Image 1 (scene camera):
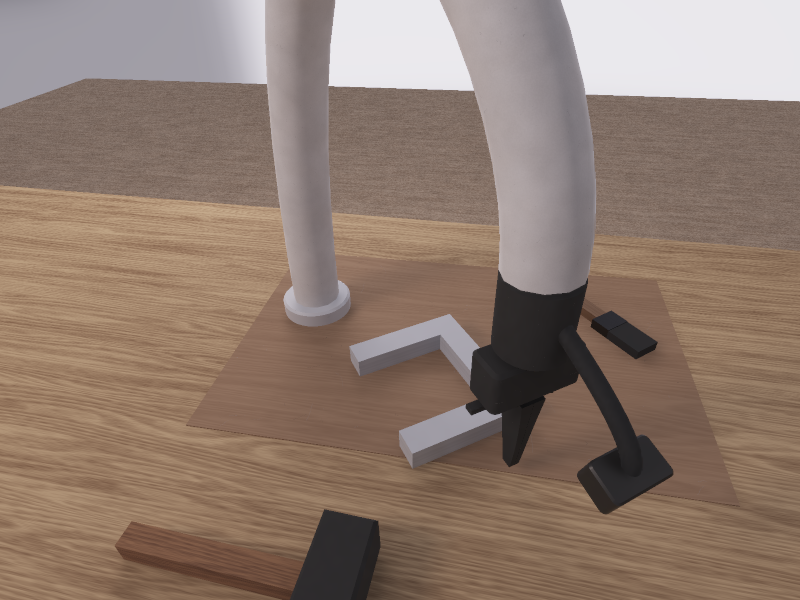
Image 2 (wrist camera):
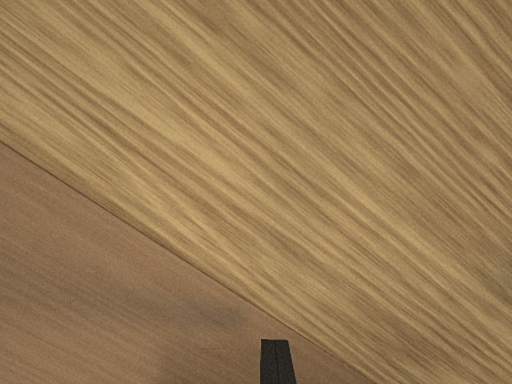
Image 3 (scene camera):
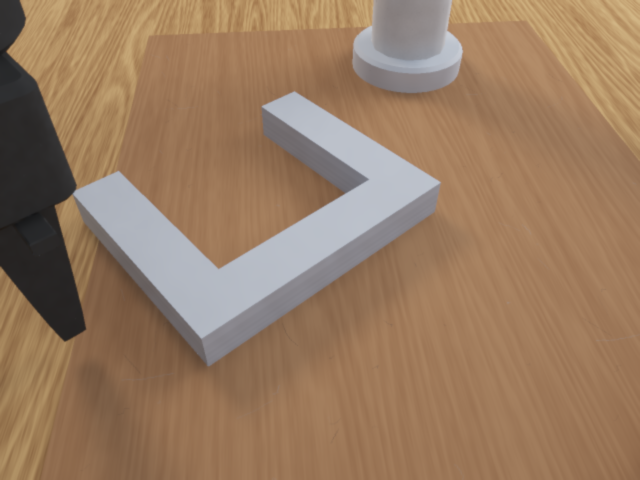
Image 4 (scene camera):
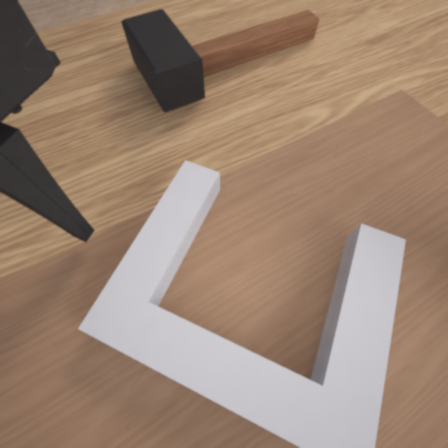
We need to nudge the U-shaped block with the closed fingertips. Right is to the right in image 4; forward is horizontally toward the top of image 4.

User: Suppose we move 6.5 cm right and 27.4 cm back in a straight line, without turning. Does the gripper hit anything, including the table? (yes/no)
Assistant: yes
